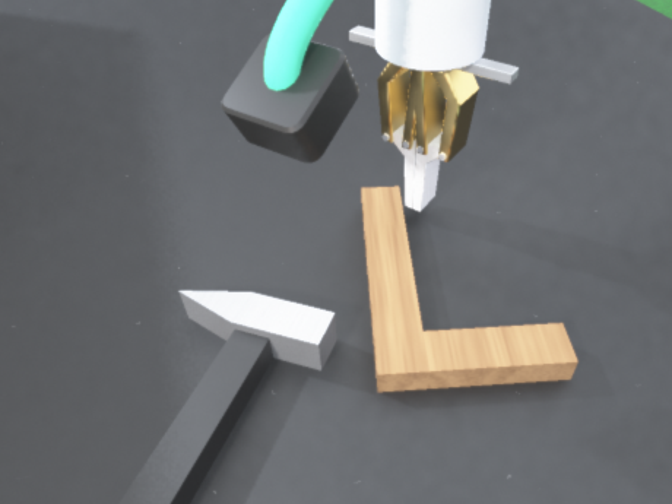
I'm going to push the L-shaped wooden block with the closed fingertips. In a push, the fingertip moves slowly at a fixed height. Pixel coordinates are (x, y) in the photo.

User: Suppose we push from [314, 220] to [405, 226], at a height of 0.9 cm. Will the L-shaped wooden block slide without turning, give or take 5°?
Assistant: No
